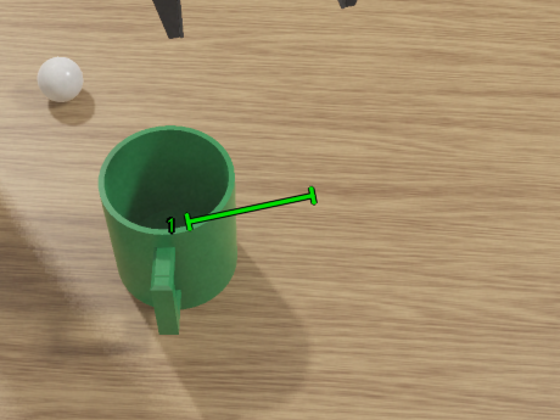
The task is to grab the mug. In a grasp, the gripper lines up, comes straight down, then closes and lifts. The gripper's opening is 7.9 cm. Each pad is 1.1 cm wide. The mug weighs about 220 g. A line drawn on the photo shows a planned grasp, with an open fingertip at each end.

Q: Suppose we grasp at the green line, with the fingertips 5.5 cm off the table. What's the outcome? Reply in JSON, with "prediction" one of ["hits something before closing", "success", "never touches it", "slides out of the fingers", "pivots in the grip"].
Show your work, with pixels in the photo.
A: Open fingertips: [188, 221] and [312, 195]
Way in: clear.
The fingers overlap it by 3.3 cm from their tips.
Width at the pads: 0.5 cm
Once gripped, the pads press on it head-on.
Weight: about 220 g
Center of mass: [172, 233], 3.8 cm horizontally from the middle of where it's gripped
The pads can hold that.
Answer: {"prediction": "success"}
